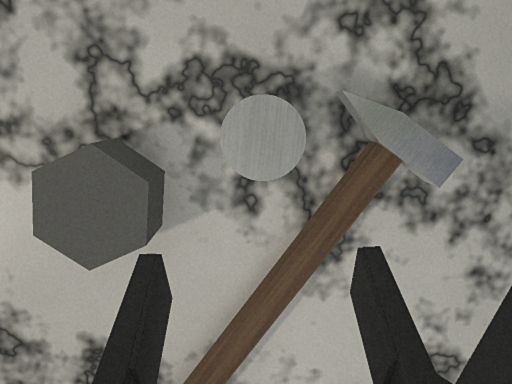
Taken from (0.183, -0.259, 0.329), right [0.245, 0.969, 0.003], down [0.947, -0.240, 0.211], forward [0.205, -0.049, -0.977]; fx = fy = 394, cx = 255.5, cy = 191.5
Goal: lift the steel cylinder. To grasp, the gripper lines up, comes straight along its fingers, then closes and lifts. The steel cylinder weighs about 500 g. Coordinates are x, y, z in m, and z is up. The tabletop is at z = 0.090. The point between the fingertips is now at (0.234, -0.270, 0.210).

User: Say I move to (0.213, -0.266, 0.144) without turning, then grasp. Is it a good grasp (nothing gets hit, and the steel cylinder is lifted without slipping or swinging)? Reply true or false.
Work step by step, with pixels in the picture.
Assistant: Open fingertips: (192, 176) and (319, 172)
Their height above the table: 0.054 m
Way in: clear.
Between the pads: nothing. They close 0.005 m short of it.
Answer: false

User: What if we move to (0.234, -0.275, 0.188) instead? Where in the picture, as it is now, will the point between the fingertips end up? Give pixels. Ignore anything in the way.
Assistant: (245, 253)

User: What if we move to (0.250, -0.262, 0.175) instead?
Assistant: (285, 268)

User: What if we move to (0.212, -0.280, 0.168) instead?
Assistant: (220, 188)

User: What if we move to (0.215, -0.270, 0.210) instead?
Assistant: (245, 218)

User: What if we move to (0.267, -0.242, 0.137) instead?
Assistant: (324, 259)

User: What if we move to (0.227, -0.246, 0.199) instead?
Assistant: (323, 225)

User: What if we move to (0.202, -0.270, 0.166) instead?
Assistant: (239, 159)

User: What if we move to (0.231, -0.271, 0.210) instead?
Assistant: (252, 266)
